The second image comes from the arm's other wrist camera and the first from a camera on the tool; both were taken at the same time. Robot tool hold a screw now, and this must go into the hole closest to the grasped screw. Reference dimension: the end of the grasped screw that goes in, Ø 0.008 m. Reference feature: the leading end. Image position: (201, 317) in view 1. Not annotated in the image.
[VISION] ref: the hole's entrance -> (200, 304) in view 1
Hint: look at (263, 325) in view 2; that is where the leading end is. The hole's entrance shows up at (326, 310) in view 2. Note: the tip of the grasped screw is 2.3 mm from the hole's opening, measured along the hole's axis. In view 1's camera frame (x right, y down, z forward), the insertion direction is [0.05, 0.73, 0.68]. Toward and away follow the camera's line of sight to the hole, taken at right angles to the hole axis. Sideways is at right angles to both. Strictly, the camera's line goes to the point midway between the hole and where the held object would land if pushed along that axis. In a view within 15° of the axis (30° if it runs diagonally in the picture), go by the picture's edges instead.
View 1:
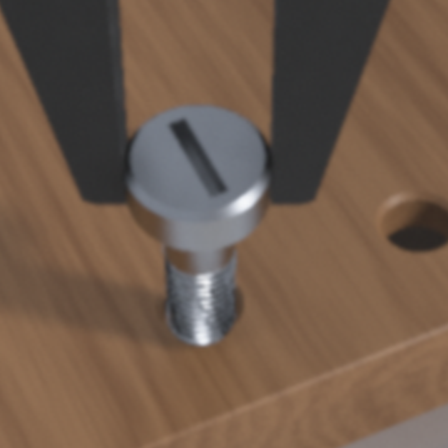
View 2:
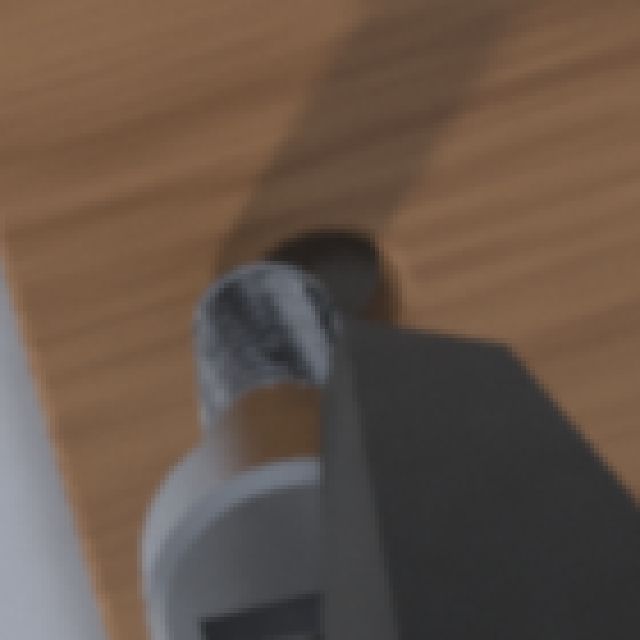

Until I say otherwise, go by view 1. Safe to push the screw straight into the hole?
No. Swing the screw's back end 2.2 degrees to the left and 9.1 degrees further from the camera, pivoting on its leading end. Move the screw 4 mm further from the camera. Then slide it straight in.
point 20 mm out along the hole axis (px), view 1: (188, 182)
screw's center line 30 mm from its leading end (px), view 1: (197, 159)
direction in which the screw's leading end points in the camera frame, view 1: [0.00, 0.62, 0.79]
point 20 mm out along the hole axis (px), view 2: (429, 473)
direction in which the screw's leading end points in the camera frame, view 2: [0.05, -0.43, 0.90]
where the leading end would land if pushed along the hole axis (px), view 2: (254, 309)
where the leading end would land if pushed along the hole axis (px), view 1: (202, 330)
